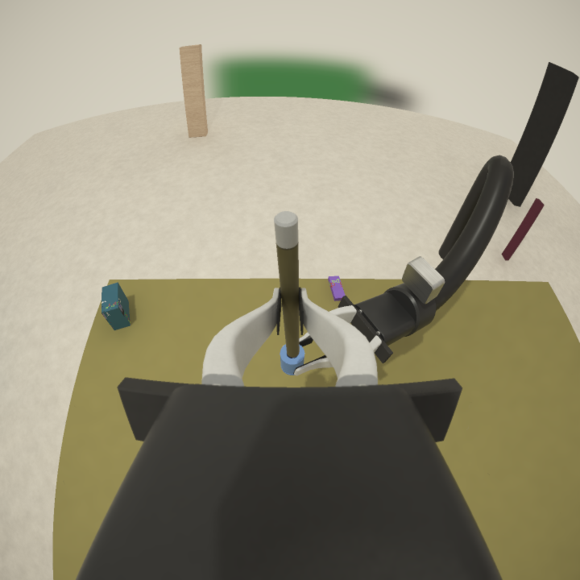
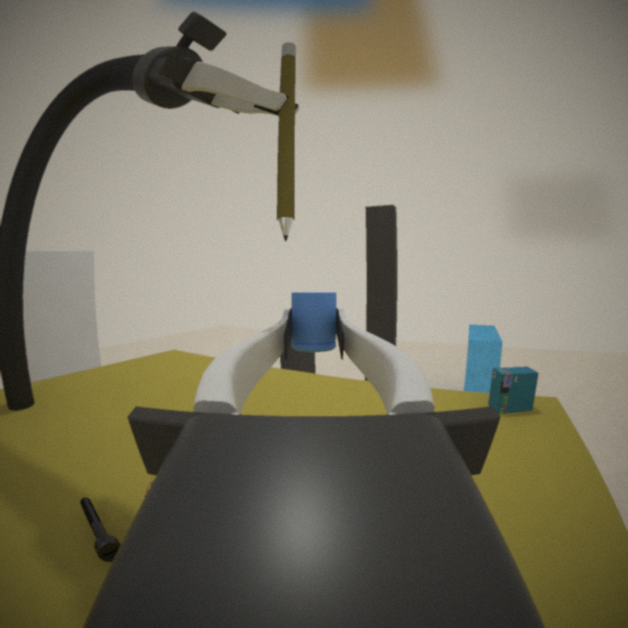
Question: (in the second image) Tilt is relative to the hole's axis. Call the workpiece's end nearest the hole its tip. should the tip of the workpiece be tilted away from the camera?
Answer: yes

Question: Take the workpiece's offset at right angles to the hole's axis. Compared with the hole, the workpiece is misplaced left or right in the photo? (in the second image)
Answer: Left

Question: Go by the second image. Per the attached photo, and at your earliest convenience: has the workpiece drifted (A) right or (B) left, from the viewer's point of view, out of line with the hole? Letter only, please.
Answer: B

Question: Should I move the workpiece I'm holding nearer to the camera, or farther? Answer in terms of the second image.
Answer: I should move it nearer.
